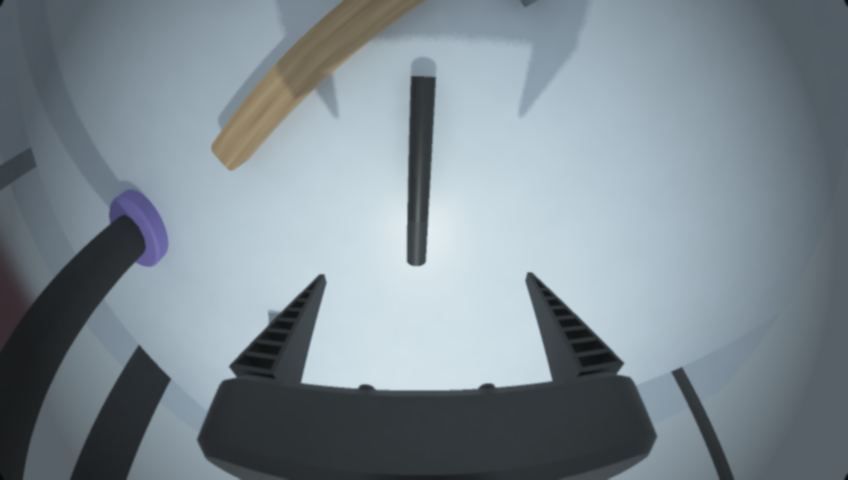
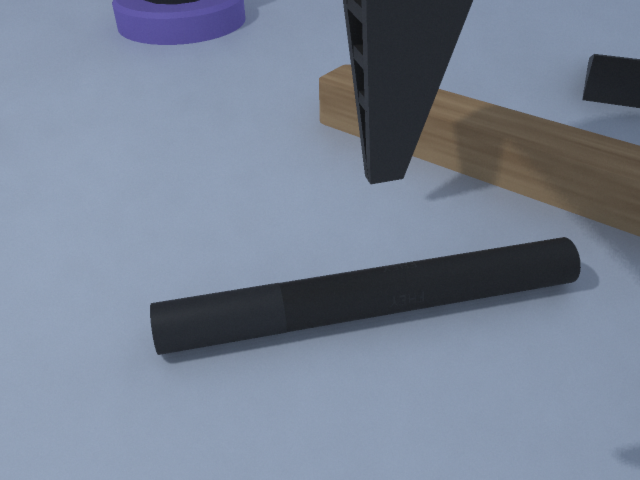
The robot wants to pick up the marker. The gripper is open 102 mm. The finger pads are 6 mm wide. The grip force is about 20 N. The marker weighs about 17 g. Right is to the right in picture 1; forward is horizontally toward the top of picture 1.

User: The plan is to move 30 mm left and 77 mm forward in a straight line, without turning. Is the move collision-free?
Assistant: Yes.
